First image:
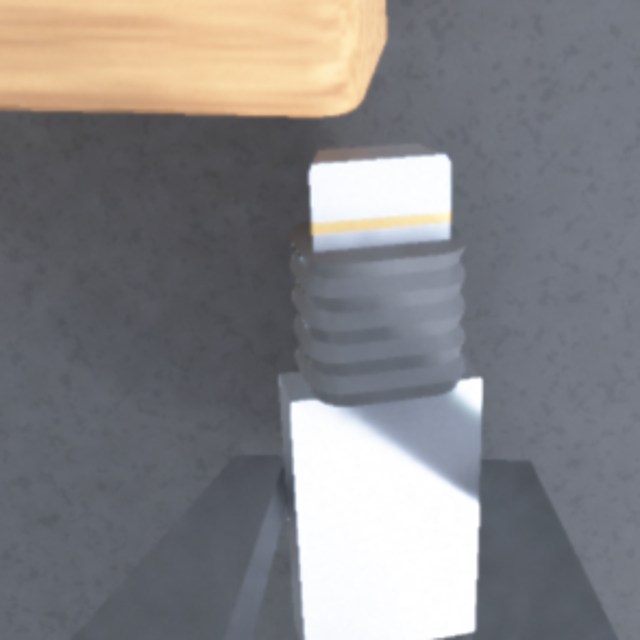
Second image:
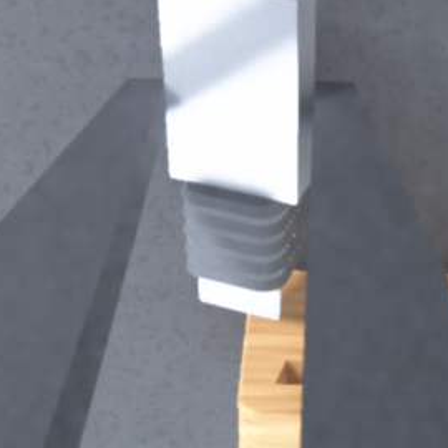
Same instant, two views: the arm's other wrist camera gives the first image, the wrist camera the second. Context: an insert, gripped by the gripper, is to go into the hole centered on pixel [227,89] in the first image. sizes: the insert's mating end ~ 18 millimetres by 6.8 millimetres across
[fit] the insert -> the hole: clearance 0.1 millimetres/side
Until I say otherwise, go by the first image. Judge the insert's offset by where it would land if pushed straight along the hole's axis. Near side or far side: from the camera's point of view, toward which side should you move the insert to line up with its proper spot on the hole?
Near side

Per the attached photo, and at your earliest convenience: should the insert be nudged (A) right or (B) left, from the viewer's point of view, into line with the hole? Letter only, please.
B

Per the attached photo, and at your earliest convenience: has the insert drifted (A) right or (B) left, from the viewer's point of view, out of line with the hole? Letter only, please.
A

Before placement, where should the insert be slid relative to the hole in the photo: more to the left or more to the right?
It should be slid more to the left.
